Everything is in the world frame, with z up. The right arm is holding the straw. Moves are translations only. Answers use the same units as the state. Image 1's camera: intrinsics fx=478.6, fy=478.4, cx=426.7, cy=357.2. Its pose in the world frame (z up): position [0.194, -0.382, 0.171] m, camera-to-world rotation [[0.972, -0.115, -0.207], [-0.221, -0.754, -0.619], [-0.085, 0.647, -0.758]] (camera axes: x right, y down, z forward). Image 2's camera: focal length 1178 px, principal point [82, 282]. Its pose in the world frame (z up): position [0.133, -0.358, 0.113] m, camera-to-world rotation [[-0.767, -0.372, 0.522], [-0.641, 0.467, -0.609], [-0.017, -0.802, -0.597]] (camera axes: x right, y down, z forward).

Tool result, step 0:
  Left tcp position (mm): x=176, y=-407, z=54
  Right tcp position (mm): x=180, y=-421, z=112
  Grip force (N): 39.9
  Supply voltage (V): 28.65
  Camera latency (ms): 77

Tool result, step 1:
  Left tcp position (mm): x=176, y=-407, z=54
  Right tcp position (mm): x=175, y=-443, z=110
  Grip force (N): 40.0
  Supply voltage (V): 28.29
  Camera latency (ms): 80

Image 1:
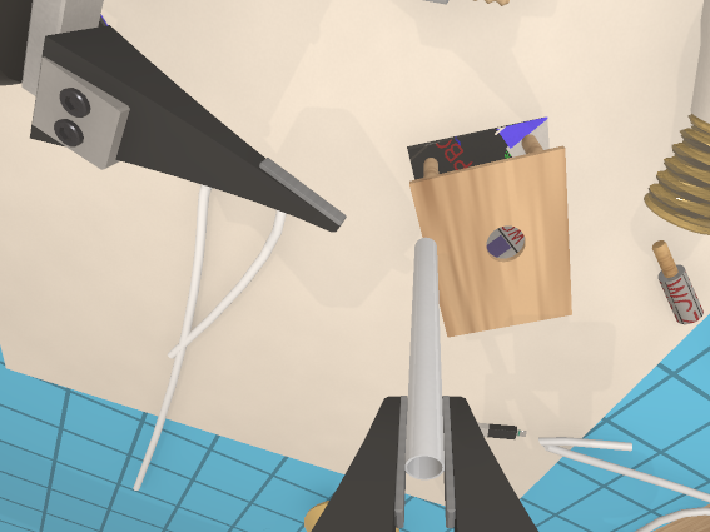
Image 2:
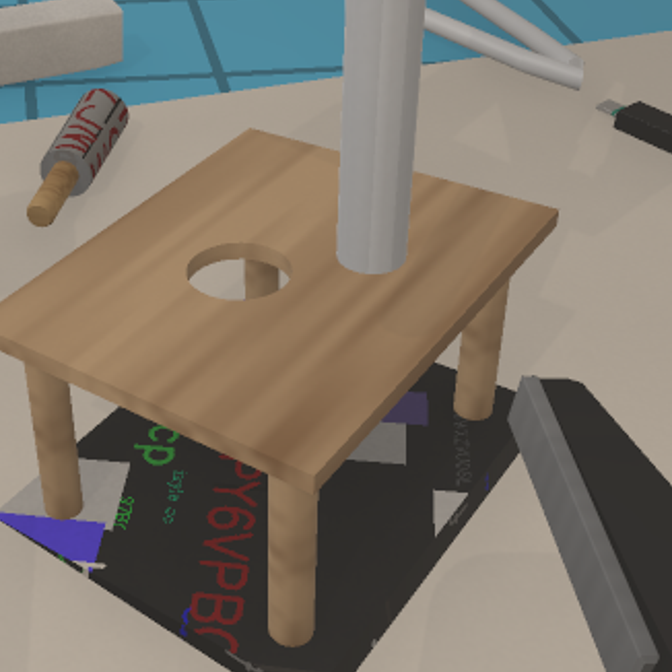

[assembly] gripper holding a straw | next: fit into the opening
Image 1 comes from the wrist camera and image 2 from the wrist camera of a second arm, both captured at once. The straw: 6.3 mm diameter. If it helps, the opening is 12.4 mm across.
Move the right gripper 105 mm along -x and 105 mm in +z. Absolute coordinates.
x=70, y=-443, z=215
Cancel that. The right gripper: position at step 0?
x=180, y=-421, z=112
